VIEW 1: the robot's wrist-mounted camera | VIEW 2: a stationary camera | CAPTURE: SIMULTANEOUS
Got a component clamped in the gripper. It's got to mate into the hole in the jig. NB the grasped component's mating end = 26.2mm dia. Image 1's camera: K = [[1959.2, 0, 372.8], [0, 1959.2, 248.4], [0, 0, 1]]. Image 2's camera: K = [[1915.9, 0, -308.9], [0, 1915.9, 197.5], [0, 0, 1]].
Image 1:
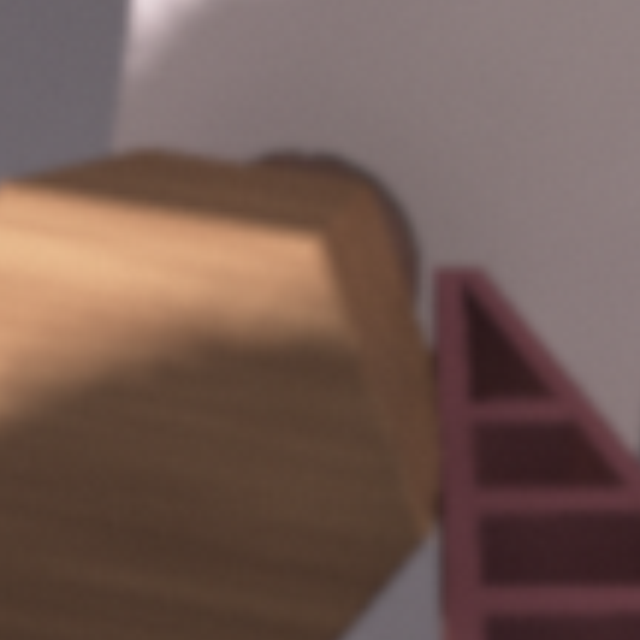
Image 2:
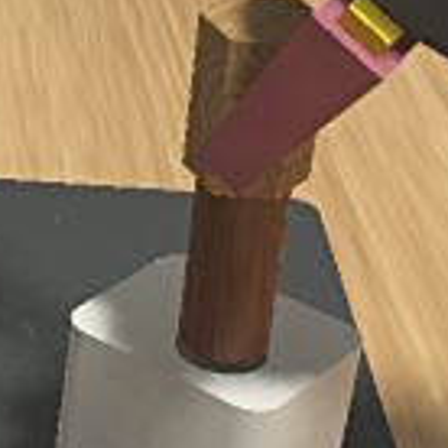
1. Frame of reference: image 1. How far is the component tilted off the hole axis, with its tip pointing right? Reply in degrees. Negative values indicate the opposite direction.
+3

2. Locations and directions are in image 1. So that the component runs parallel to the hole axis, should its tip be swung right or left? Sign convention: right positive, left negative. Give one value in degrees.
-3

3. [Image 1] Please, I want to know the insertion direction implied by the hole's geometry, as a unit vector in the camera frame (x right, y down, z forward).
[0.01, -0.11, 0.99]

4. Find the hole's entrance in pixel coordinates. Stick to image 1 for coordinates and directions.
[298, 272]

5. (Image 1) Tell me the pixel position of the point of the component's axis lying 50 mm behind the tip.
[240, 339]

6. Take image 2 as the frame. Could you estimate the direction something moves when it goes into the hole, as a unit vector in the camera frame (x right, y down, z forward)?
[-0.01, 0.87, 0.49]

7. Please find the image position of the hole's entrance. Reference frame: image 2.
[221, 349]

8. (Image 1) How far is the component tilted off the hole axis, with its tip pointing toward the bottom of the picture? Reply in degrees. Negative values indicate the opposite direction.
+1

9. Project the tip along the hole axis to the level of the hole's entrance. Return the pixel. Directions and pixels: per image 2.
[221, 349]

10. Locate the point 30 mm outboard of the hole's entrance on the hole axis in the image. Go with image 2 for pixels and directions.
[236, 262]

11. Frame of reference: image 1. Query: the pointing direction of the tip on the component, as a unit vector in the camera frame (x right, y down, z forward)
[0.05, -0.09, 0.99]

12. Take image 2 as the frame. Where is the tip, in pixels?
[222, 342]

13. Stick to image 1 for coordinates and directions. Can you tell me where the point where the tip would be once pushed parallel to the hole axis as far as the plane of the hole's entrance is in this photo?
[298, 272]

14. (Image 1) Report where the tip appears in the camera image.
[297, 275]
